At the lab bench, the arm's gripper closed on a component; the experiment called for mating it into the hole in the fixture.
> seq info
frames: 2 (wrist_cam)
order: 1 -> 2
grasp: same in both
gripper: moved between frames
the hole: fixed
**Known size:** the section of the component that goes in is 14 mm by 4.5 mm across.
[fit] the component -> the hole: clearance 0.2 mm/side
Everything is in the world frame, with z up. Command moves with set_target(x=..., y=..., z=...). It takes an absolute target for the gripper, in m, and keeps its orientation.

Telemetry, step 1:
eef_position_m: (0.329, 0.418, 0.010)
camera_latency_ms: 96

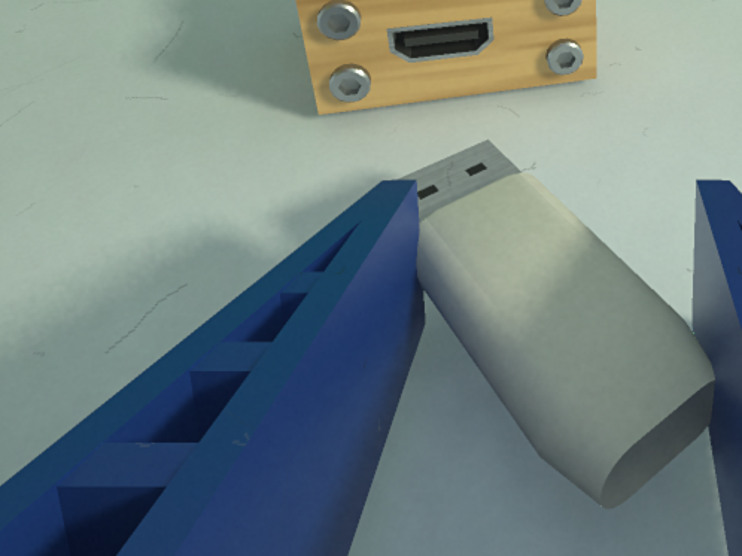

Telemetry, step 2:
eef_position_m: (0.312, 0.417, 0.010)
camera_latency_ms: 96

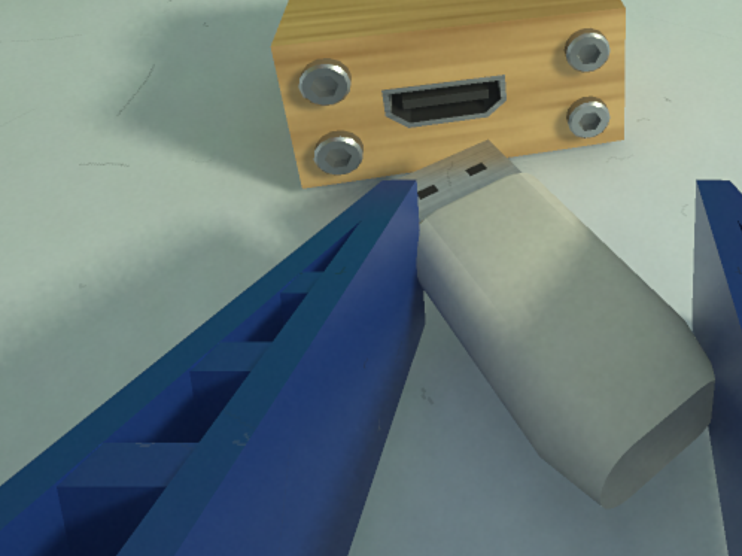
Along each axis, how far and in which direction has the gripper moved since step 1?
(-0.017, -0.001, 0.000)
